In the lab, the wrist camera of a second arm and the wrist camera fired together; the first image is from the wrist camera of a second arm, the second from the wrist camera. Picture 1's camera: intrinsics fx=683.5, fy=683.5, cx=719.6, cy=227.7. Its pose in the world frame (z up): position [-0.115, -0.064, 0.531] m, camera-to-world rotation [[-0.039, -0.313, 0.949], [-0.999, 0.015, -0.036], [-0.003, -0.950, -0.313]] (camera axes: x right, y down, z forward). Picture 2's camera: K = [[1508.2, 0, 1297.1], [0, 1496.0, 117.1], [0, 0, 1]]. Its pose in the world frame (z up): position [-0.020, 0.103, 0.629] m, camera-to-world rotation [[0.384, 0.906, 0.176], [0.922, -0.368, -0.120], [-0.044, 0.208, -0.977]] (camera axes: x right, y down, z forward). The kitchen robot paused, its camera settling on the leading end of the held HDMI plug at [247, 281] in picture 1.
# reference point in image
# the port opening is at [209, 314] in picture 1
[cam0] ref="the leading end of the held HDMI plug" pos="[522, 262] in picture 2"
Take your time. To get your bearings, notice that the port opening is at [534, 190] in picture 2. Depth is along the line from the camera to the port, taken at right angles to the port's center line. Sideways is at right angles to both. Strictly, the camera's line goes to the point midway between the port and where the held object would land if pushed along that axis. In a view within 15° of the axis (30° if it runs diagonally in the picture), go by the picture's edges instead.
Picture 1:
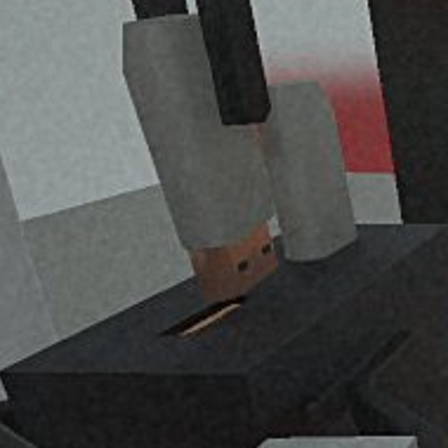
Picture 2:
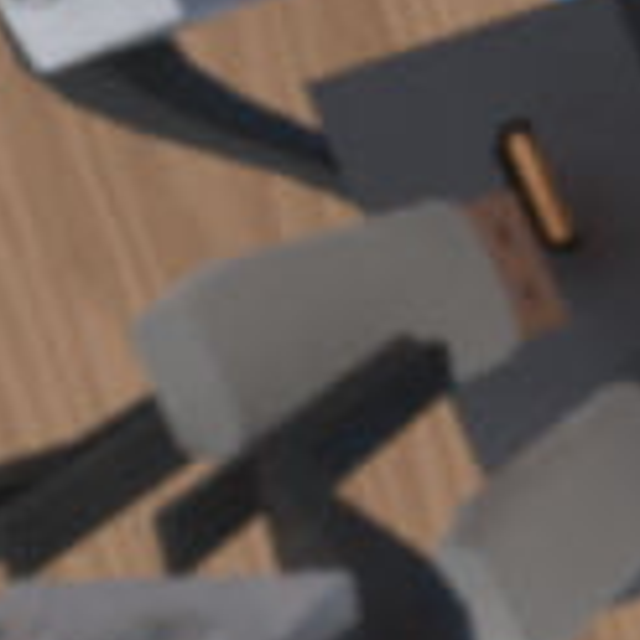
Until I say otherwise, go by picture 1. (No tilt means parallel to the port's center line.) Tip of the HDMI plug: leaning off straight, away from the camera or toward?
Away
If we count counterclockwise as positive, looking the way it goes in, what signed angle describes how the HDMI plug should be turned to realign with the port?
-3°
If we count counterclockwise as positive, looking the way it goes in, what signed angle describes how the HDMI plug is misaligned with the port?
3°
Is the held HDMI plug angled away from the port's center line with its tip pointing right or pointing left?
Right
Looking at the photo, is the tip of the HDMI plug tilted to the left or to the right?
To the right.
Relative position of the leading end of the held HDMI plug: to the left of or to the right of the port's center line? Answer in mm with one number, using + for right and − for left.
+6
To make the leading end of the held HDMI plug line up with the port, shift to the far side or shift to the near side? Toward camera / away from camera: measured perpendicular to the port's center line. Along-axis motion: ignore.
Near side
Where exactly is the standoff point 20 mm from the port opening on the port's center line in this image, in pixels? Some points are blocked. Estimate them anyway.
[174, 189]
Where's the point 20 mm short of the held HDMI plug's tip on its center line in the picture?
[212, 163]
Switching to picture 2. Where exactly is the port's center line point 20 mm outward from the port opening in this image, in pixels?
[414, 247]
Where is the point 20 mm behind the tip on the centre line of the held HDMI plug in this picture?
[384, 312]
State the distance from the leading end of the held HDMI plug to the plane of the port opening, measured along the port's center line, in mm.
3 mm
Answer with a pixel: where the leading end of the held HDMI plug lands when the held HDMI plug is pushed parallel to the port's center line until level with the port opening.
[538, 253]
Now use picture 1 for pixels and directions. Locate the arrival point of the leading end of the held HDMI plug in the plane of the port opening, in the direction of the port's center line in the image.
[252, 297]
